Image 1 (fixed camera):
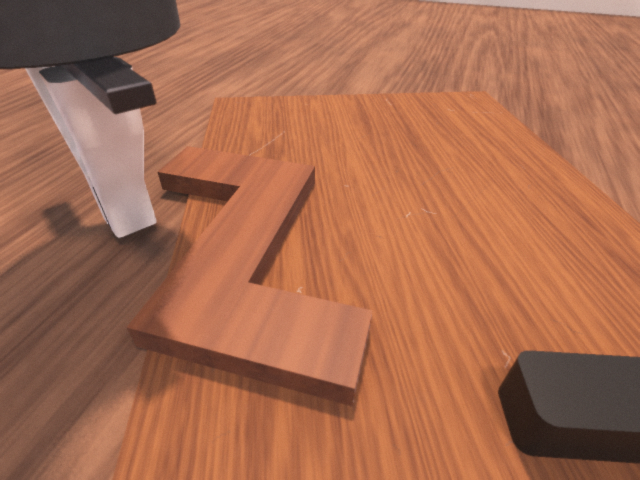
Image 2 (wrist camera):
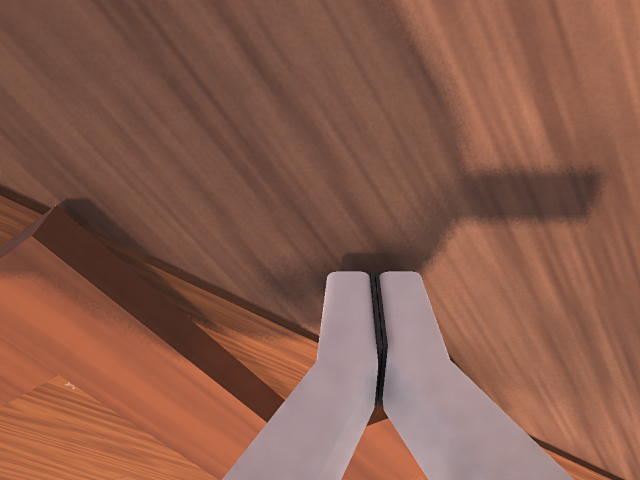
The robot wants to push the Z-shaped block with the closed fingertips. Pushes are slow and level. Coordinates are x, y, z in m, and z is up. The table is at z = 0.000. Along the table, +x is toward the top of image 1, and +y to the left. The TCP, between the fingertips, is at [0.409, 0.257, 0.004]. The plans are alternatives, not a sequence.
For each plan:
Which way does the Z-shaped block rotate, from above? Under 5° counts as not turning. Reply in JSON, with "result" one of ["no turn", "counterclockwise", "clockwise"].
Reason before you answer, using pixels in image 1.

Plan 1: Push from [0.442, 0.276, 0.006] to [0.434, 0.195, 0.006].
Center of mass: [244, 236]
Path: [115, 176] to [269, 187]
Looking along the push, its line passes 0.039 m left of the center of mass.
Pushing on the left turns it clockwise.
Answer: {"result": "clockwise"}

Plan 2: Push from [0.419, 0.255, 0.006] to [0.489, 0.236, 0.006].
Center of mass: [244, 236]
Path: [141, 204] to [212, 139]
Looking along the push, its line passes 0.058 m left of the center of mass.
Pushing on the left turns it clockwise.
Answer: {"result": "clockwise"}

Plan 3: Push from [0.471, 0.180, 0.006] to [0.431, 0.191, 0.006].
Center of mass: [244, 236]
Path: [301, 153] to [276, 191]
Looking along the push, its line passes 0.001 m left of the center of mass.
That leaves almost no lever to turn it.
Answer: {"result": "no turn"}

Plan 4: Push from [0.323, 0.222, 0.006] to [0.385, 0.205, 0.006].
Center of mass: [244, 236]
Path: [138, 394] to [234, 251]
The line of the push goes through the center of mass.
That leaves almost no lever to turn it.
Answer: {"result": "no turn"}

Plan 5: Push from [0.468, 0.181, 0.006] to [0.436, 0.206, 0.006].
Center of mass: [244, 236]
Path: [300, 156] to [248, 186]
Looking along the push, its line passes 0.027 m right of the center of mass.
Pushing on the right turns it counterclockwise.
Answer: {"result": "counterclockwise"}
